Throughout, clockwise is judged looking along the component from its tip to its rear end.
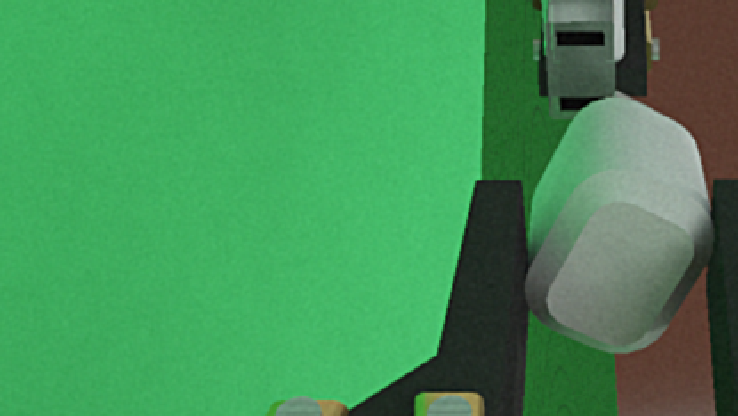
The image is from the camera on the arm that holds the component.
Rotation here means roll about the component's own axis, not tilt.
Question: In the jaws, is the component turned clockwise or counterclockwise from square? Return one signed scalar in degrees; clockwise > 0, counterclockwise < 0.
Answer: -28
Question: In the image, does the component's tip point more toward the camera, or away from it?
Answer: Away
